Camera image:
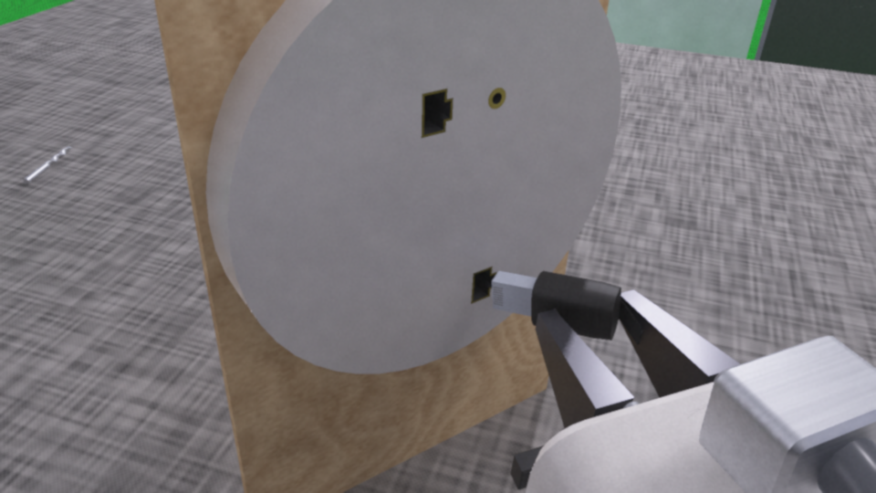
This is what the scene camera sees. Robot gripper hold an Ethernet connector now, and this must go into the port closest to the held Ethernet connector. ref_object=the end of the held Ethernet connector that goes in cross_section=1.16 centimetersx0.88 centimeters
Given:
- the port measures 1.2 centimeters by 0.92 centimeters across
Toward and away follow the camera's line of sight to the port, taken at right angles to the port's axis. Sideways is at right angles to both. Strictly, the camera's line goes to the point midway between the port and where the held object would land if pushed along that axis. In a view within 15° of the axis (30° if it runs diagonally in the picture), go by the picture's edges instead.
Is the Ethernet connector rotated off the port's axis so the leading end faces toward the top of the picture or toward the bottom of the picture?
down

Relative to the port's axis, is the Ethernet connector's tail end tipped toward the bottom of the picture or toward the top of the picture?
up

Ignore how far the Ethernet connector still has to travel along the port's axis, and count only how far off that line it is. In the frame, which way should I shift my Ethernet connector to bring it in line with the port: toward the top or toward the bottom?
bottom

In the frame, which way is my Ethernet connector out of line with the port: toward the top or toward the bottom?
top

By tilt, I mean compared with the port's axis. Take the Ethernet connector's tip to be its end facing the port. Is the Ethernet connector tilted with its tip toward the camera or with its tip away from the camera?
It's tilted 18° with its tip toward the camera.

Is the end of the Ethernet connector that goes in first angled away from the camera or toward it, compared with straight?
toward

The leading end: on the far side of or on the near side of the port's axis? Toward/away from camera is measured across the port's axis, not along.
near side

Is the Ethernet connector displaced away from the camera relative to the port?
No
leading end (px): (495, 289)
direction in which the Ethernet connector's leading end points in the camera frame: [-0.91, -0.17, 0.38]
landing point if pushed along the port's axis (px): (481, 278)
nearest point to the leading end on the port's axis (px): (495, 296)
